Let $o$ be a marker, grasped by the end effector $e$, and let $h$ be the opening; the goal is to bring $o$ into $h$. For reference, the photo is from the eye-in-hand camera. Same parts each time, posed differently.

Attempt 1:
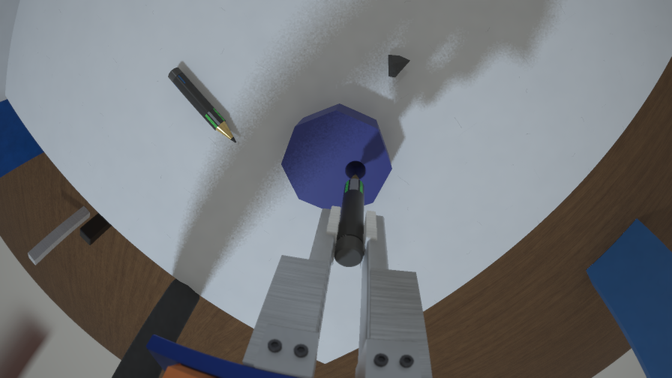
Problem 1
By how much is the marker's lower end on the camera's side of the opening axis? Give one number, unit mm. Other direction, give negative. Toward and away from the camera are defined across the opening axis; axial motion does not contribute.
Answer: 0.0

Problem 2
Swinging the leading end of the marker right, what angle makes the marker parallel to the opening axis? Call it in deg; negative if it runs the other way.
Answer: 0

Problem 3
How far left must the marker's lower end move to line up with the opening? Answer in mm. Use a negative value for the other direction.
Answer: 0.0

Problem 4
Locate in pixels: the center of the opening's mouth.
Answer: (355, 170)

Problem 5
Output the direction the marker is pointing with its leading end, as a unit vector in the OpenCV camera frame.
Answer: [0.09, -0.45, 0.89]

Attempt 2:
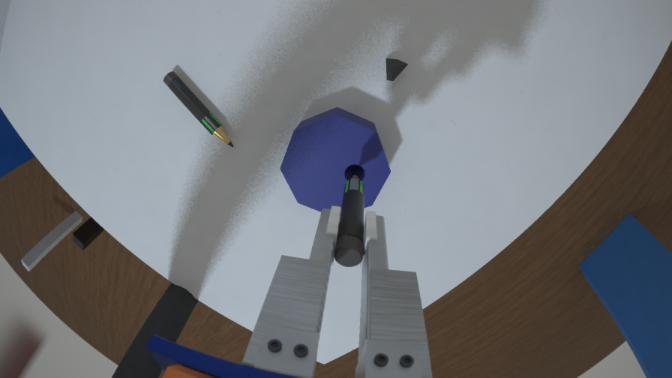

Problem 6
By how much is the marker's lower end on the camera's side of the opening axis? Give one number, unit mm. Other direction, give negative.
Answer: +3.2

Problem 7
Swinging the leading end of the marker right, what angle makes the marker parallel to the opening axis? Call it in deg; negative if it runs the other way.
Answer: -2

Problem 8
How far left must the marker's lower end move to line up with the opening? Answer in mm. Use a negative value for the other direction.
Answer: +0.5

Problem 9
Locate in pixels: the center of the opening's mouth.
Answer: (354, 174)

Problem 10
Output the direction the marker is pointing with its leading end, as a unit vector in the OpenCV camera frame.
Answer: [0.09, -0.45, 0.89]

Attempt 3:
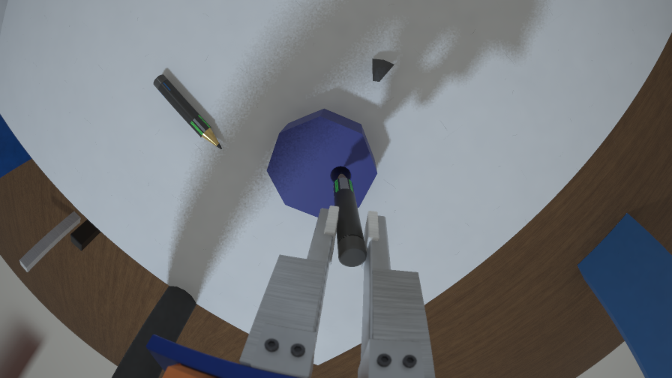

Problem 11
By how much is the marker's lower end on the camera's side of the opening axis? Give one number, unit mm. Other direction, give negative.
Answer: +5.2

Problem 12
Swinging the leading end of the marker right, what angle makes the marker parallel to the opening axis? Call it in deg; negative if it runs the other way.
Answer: +6

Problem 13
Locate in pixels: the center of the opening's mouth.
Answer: (340, 175)

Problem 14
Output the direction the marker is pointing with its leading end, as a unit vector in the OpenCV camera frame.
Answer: [-0.04, -0.46, 0.88]

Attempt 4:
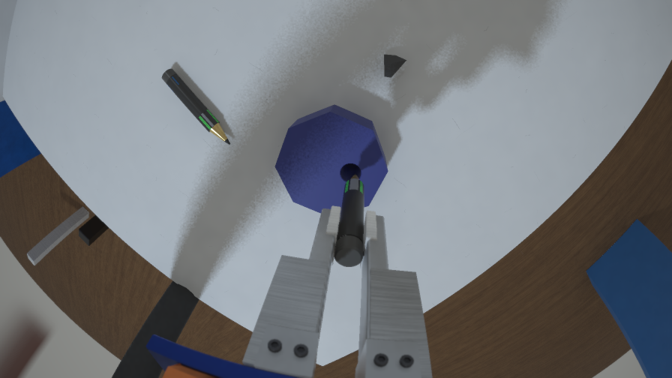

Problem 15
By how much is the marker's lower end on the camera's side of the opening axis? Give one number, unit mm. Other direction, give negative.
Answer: +0.3

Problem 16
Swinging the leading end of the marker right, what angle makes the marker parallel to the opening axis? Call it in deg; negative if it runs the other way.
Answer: 0

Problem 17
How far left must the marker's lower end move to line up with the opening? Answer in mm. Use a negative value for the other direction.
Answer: +3.8

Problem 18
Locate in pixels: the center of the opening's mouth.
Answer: (350, 173)

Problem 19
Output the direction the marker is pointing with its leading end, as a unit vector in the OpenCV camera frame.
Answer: [0.09, -0.45, 0.89]

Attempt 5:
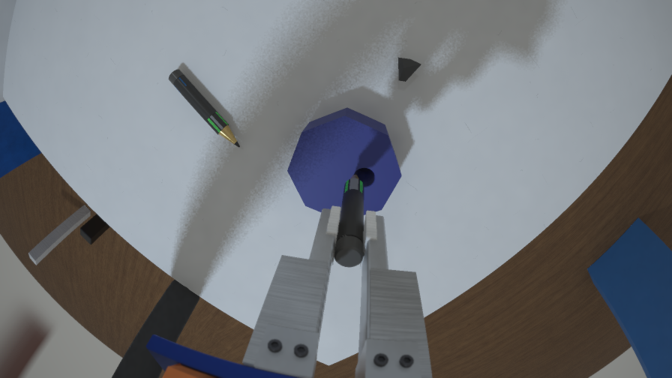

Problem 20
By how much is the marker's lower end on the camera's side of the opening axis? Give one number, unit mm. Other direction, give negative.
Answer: +2.9

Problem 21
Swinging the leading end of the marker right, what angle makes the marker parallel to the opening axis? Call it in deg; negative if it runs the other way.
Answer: 0

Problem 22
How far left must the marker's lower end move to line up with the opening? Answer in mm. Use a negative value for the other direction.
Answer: -7.4

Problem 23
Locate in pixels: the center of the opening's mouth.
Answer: (364, 177)

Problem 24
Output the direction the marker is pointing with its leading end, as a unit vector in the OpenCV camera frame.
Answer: [0.09, -0.46, 0.88]

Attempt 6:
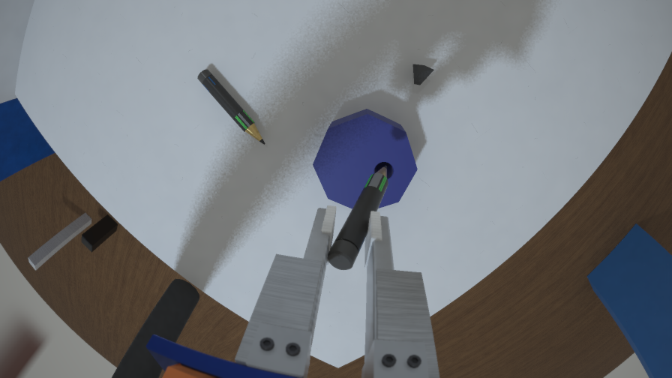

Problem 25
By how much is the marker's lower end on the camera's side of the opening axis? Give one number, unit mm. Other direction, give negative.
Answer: +13.9

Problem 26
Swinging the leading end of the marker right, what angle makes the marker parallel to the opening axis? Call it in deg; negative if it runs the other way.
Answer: -19

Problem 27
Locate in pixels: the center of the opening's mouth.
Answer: (383, 171)

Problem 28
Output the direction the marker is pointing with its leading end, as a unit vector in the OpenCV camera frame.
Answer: [0.37, -0.55, 0.75]

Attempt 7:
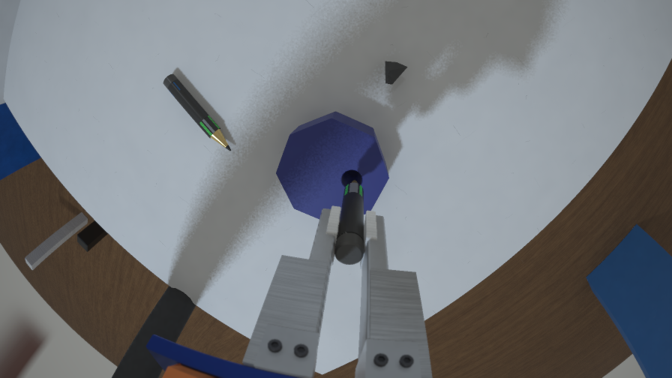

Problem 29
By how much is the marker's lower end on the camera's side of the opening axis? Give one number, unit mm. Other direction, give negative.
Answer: -0.1

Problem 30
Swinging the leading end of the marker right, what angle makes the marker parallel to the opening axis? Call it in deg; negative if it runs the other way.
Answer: 0

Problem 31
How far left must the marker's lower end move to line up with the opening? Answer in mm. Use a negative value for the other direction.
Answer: +2.2

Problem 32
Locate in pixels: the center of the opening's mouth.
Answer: (351, 179)

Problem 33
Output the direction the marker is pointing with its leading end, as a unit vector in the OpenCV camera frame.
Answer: [0.09, -0.39, 0.92]

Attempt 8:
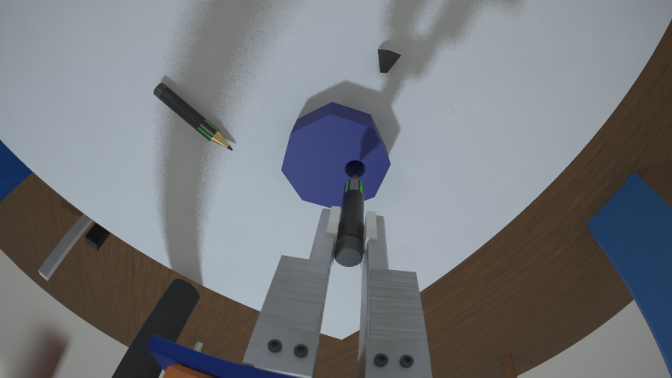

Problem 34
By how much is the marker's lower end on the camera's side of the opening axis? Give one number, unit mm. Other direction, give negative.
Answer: +2.1

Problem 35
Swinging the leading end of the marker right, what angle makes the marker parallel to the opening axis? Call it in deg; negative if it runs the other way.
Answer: -3

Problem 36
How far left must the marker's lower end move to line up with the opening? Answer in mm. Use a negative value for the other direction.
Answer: -0.1

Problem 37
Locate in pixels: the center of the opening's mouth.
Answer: (355, 169)

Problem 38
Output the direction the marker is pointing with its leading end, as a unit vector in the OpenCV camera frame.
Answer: [0.09, -0.45, 0.89]
